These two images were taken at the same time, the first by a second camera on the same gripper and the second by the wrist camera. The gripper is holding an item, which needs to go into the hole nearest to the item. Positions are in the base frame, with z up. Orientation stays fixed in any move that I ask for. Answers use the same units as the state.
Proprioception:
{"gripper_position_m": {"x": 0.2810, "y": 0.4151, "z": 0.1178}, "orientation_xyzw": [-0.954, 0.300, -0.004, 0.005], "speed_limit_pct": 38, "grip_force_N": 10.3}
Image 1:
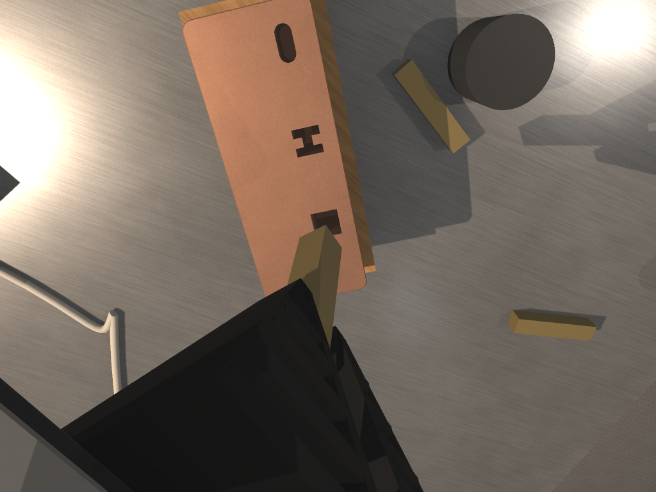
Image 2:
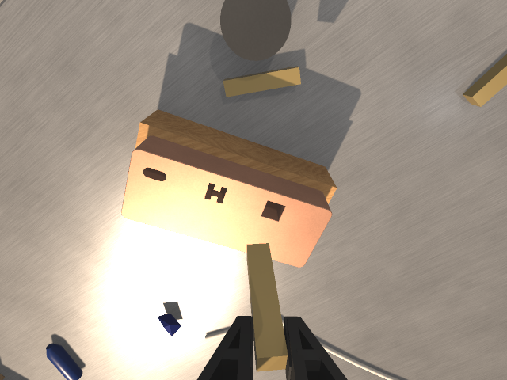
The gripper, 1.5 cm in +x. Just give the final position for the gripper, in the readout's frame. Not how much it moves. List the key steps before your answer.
Now at {"x": 0.2810, "y": 0.4151, "z": 0.1178}
Move by {"x": 0.0150, "y": 0.0000, "z": 0.0000}
x: 0.2810 + 0.0150 = 0.2960
y: 0.4151 + 0.0000 = 0.4151
z: 0.1178 + 0.0000 = 0.1178
Answer: {"x": 0.2960, "y": 0.4151, "z": 0.1178}
